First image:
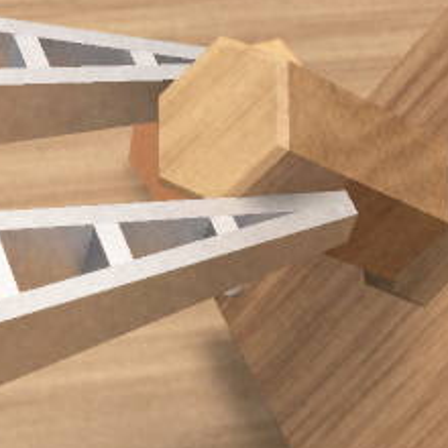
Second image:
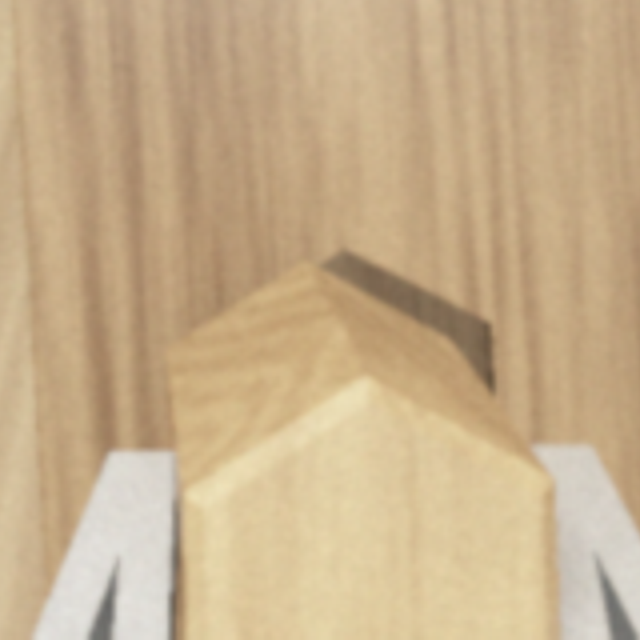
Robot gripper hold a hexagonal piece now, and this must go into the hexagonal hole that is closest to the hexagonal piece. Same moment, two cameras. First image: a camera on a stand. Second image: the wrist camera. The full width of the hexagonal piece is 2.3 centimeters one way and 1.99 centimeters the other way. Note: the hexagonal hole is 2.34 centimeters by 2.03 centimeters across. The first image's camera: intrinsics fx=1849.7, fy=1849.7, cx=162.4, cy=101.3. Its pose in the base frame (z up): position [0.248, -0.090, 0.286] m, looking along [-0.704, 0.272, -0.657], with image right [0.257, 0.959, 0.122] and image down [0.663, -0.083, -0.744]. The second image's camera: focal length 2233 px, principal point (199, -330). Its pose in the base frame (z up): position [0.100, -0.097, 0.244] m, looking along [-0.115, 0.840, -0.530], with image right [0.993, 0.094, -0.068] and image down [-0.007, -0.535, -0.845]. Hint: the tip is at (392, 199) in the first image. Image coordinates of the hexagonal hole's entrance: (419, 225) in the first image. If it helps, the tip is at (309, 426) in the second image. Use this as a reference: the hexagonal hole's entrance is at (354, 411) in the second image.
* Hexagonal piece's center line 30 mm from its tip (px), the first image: (260, 140)
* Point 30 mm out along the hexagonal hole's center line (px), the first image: (266, 170)
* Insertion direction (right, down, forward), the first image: [0.72, 0.27, 0.63]
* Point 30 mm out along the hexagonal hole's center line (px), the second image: (373, 584)
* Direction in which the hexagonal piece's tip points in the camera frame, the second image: [-0.04, 0.10, 0.99]
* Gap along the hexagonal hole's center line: 3.8 mm
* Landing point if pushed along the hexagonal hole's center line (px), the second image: (308, 407)
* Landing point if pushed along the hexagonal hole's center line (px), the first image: (410, 206)
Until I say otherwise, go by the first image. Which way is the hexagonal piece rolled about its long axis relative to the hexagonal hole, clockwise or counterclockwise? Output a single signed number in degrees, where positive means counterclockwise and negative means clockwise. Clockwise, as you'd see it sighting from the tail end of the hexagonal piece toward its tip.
-2
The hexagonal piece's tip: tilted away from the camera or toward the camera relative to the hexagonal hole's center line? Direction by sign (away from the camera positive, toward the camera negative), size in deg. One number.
7
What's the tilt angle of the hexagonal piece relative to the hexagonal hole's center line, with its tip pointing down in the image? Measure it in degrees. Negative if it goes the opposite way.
2
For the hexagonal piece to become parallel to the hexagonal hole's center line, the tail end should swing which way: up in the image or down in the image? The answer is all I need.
Down
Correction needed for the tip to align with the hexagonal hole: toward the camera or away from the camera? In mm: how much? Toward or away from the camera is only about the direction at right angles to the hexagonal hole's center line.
Toward, 2.6 mm
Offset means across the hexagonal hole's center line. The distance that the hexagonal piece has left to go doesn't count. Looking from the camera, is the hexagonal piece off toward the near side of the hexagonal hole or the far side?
Far side
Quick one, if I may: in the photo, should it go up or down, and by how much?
Down, 2.0 mm
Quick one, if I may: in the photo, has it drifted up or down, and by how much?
Up, 2.0 mm
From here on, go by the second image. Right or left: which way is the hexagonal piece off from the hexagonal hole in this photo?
It's off to the left.
